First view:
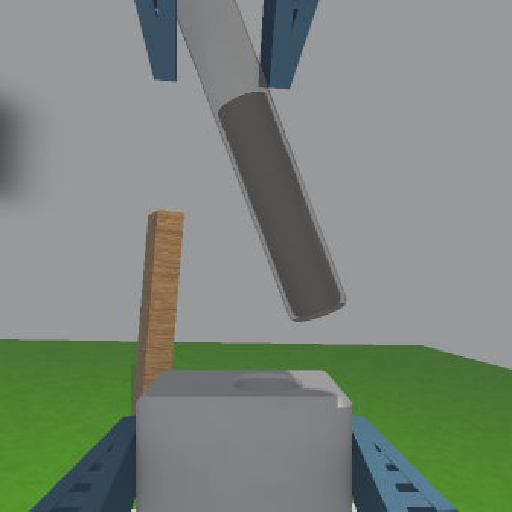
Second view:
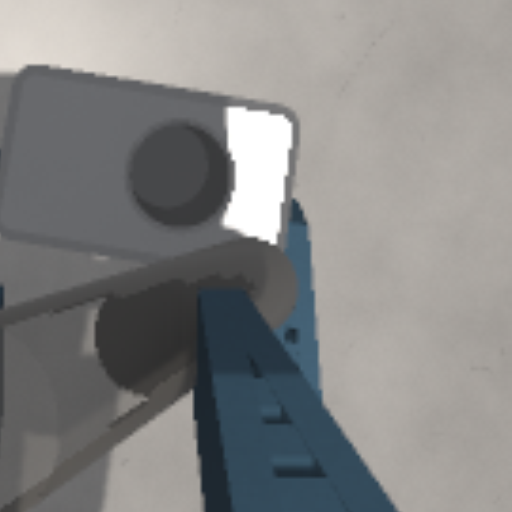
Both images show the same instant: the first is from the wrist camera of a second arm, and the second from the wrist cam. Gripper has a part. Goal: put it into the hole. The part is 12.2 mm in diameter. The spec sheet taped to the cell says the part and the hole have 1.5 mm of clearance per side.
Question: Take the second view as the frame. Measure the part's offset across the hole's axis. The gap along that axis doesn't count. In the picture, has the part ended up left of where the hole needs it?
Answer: No

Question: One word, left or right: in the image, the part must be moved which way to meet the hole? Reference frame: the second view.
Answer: left

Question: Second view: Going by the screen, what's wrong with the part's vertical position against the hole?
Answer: It's low

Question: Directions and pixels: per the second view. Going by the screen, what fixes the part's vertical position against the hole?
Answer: Bring it higher

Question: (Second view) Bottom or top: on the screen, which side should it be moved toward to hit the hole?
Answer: top

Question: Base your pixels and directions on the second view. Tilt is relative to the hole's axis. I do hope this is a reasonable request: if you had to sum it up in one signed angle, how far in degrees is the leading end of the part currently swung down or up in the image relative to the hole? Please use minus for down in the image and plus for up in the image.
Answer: -2°

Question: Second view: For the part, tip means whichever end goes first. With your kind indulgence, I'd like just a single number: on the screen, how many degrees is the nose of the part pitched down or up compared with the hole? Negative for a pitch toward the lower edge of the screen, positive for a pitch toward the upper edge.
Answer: -2°

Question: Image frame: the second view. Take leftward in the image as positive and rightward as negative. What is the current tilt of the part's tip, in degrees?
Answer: -21°

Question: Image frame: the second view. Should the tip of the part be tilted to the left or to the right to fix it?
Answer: The tip should be tilted to the left.
